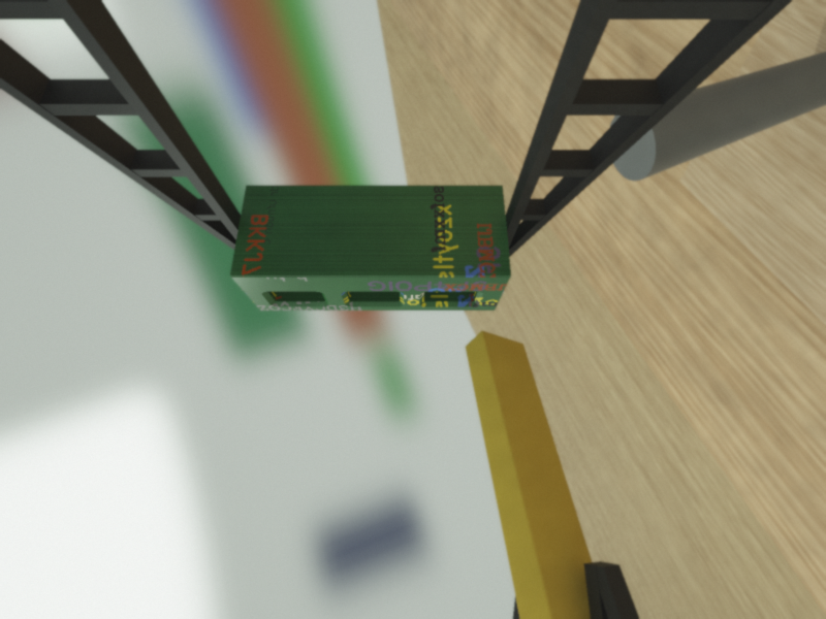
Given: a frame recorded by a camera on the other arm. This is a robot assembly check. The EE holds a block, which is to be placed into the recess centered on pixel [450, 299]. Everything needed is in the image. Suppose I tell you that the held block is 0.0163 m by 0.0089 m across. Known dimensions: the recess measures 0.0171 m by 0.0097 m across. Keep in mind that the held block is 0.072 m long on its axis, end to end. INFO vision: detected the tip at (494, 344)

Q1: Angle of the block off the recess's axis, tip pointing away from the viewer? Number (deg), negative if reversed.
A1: 18

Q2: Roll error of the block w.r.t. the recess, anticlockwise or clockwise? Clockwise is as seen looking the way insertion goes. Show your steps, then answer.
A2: Across its tip, its midline runs from (485, 352) to (503, 336)
Matched to the recess, that would run from (492, 353) to (496, 335)
So it's rolled about 31° clockwise
=> clockwise

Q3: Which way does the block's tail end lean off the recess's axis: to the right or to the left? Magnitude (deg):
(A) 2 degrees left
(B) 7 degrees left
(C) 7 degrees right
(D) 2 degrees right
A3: C

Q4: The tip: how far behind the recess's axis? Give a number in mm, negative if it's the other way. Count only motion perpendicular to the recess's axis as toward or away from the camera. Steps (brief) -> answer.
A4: Tip at (494, 344), recess at (450, 299)
Gap along the axis ≈ 16.6 mm
Pushed straight in, it lands at (490, 294)
Its miss has a component of 2.5 px toward the viewer
Scale that way ≈ 1.24 px/mm
Offset = 2.5 / 1.24 = 2.0 mm
=> -2.0

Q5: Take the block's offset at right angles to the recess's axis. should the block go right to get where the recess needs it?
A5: no

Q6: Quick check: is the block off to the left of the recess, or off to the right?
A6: It's off to the right.
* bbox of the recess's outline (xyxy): [423, 293, 478, 305]
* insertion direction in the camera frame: [0.00, -0.93, 0.38]
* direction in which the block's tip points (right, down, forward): [-0.08, -0.75, 0.66]
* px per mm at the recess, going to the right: 3.1
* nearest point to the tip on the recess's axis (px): (452, 348)
